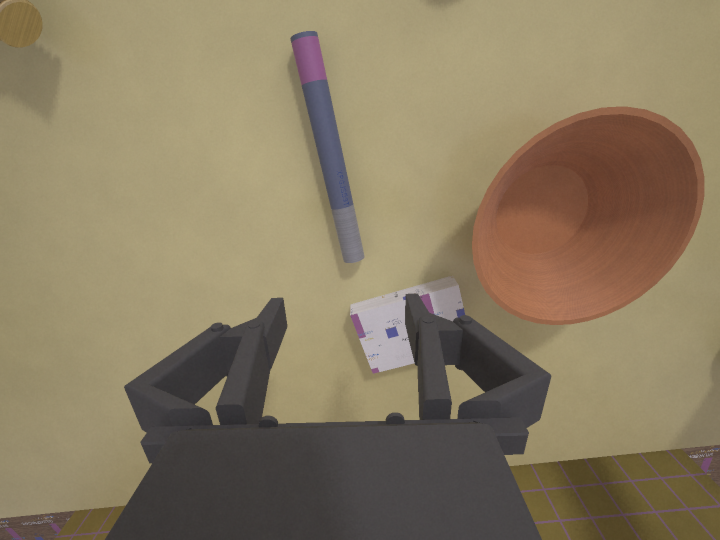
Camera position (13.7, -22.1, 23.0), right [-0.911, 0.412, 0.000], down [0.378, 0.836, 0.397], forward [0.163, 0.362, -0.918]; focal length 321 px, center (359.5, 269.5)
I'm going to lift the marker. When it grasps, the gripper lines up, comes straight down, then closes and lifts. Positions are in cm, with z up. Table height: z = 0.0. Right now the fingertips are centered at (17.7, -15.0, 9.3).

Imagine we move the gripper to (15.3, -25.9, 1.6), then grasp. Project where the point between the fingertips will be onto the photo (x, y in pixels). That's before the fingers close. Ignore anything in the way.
(308, 78)

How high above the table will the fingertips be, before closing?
1.6 cm

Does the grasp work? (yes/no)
no
